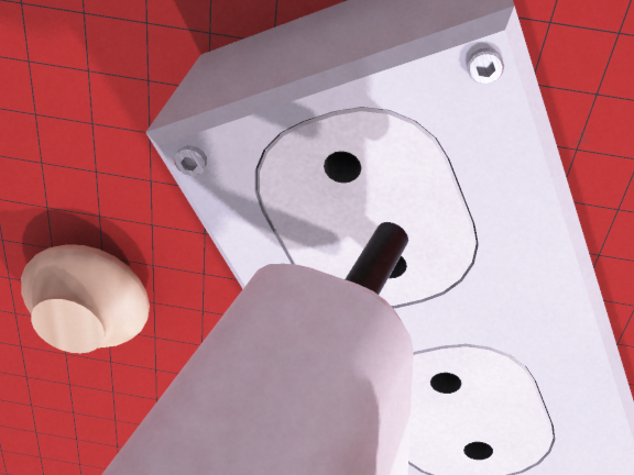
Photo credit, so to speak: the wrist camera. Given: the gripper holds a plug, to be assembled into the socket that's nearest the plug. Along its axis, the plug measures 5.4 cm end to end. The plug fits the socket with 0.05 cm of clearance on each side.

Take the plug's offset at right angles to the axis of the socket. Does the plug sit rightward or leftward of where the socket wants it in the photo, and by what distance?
Rightward, 4.5 mm
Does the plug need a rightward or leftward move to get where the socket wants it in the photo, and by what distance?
Leftward, 4.5 mm
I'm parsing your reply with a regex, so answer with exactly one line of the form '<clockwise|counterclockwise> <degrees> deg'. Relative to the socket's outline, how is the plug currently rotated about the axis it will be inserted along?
clockwise 23 deg
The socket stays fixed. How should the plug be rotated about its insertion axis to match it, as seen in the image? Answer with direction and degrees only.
counterclockwise 23 degrees
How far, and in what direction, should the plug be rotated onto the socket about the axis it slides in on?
23 degrees counterclockwise
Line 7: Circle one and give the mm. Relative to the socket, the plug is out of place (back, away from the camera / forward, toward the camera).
Back, away from the camera, 2.5 mm
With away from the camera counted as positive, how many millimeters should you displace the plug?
-2.5 mm
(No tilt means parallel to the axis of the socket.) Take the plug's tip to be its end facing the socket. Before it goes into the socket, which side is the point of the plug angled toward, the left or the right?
It's angled toward the right.
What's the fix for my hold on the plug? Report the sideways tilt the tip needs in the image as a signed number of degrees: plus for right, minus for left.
-20°
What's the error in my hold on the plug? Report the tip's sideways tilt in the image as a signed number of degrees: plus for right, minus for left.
20°
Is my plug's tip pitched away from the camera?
No.
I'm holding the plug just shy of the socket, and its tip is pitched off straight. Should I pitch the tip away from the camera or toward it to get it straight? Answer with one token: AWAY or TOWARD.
AWAY
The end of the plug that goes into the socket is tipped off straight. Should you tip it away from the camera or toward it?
away
